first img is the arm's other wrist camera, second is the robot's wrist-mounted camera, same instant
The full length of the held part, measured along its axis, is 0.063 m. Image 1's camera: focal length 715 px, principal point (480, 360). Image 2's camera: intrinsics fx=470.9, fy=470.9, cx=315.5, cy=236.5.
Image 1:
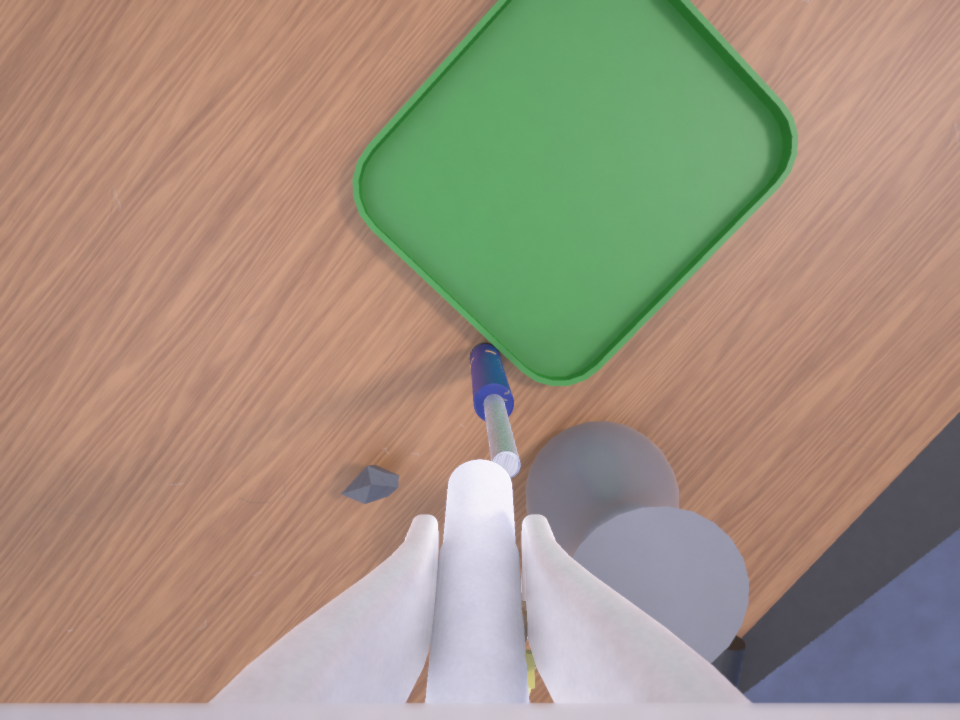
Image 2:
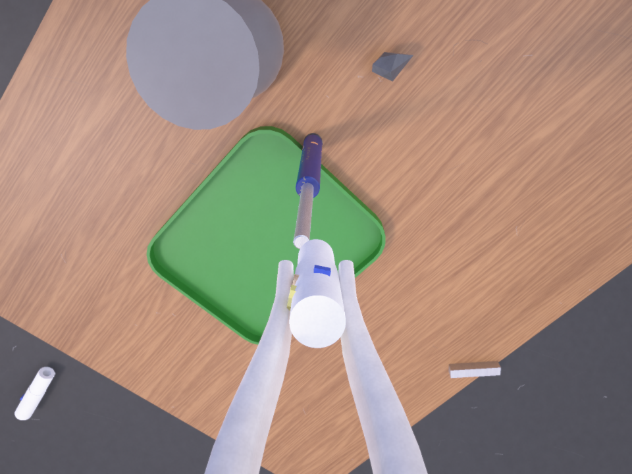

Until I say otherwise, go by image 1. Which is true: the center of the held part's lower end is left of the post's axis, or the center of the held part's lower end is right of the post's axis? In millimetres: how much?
6.5 mm left
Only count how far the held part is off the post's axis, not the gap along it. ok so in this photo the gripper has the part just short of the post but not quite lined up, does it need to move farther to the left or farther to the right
farther to the right
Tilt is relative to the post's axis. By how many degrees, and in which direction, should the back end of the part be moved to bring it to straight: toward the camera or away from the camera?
12.6°, toward the camera
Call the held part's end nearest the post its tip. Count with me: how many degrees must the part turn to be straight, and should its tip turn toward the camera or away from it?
12.6 degrees, away from the camera.
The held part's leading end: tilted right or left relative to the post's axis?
Right
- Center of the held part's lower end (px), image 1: (480, 486)
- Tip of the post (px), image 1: (506, 465)
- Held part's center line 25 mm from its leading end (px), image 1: (479, 561)
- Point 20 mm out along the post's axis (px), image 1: (512, 496)
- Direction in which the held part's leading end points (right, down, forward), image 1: [0.01, -0.38, 0.92]
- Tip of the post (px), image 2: (301, 242)
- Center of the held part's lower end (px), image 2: (315, 256)
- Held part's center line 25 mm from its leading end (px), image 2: (316, 276)
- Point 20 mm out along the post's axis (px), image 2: (298, 266)
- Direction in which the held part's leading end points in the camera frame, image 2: [-0.01, -0.23, 0.97]
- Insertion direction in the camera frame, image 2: [0.03, -0.45, 0.90]
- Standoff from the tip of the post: 12.5 mm
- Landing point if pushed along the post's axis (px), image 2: (316, 241)
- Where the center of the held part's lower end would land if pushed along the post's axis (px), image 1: (478, 468)
